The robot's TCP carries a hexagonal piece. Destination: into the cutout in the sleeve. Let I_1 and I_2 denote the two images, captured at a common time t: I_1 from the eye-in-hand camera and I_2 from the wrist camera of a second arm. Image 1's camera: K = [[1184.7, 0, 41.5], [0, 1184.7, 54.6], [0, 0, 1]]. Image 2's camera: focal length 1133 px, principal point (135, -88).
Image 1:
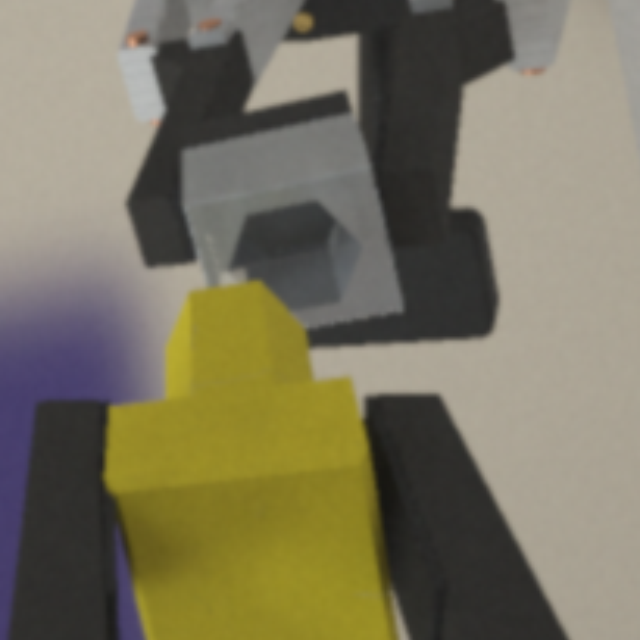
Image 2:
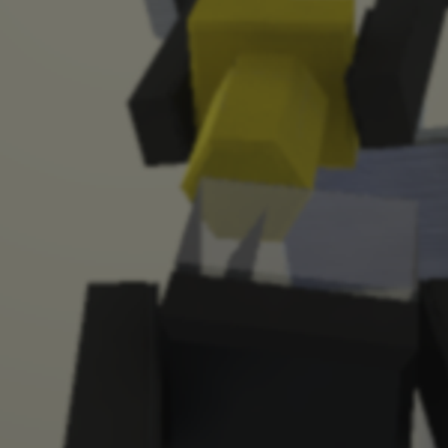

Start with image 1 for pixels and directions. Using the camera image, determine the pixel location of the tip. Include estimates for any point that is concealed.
(234, 331)

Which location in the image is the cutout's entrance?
(294, 258)

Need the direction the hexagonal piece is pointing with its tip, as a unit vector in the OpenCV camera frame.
[0.10, -0.36, 0.93]

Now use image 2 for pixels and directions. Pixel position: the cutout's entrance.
(305, 268)

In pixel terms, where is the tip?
(243, 195)

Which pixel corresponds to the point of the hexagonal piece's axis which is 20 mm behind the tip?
(264, 121)

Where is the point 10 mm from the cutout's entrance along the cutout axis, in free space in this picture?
(311, 221)

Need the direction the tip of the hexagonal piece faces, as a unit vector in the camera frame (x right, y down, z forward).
[-0.24, 0.31, -0.92]

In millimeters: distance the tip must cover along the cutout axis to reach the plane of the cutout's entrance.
12.0 mm

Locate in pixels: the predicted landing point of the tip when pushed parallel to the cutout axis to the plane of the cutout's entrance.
(230, 248)

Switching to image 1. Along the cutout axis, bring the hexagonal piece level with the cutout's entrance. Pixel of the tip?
(230, 281)

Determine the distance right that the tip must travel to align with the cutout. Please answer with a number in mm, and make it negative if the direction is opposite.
8.8

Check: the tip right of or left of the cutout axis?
Left

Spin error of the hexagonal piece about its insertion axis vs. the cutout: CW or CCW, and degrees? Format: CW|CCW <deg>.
CW 4

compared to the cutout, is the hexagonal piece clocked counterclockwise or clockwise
clockwise

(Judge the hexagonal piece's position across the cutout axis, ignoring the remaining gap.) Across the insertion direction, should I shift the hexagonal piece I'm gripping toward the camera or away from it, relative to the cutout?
I should shift it toward the camera.

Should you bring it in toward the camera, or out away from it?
In toward the camera

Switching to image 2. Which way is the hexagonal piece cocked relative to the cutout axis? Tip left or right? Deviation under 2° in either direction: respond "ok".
ok
